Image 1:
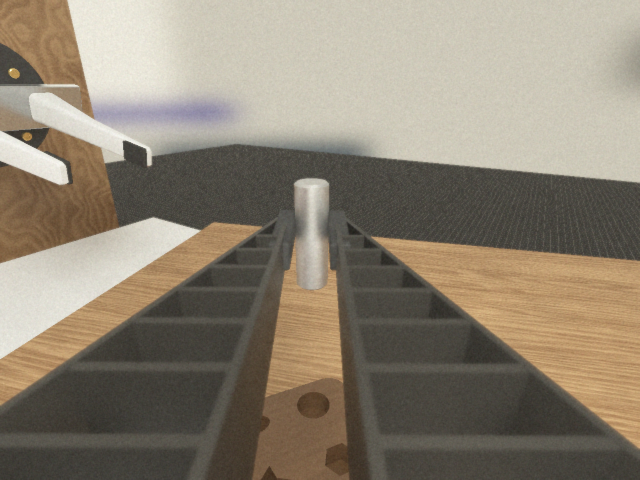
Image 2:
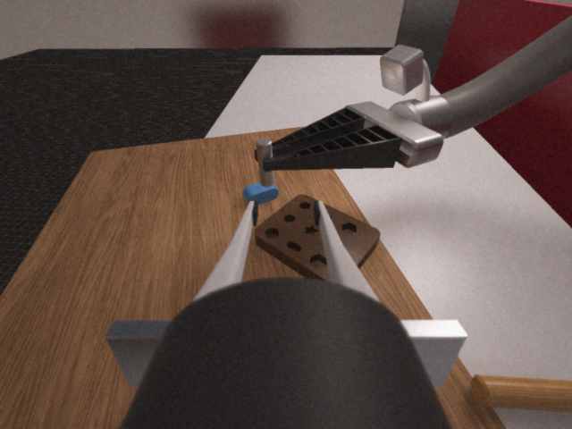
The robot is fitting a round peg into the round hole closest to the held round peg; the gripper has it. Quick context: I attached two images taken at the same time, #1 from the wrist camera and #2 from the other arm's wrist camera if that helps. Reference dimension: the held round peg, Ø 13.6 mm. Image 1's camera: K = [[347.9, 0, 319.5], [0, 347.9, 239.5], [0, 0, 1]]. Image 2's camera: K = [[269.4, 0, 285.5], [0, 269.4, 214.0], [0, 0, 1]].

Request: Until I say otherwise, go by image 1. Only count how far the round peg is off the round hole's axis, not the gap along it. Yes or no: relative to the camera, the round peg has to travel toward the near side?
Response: Yes
